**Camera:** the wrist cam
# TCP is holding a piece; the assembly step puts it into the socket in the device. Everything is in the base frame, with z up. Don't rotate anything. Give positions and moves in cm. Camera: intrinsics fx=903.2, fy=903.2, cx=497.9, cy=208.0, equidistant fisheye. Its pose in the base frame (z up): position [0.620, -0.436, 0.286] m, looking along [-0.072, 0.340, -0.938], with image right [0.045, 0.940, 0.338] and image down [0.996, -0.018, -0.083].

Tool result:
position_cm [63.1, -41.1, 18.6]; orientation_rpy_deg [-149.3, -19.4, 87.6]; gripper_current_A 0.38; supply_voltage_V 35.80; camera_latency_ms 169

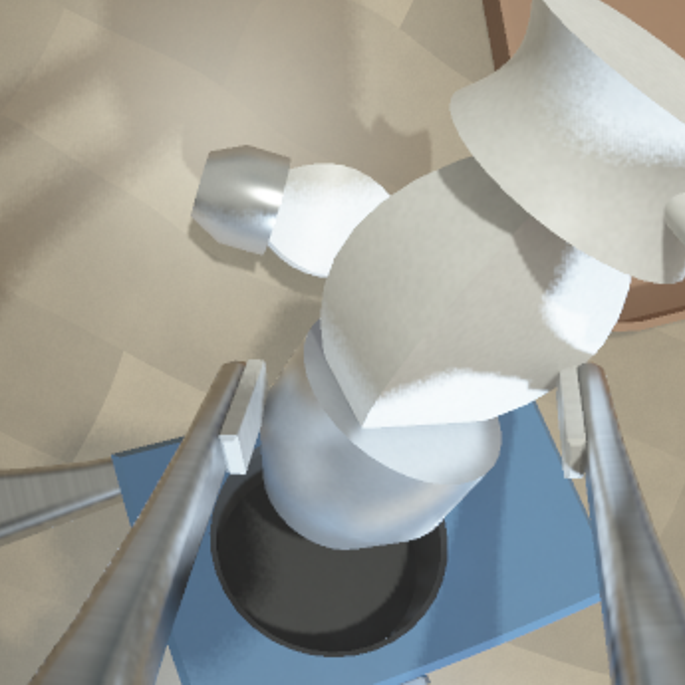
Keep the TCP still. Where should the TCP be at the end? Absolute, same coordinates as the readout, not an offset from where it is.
[63.1, -41.1, 18.6]

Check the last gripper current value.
0.38 A
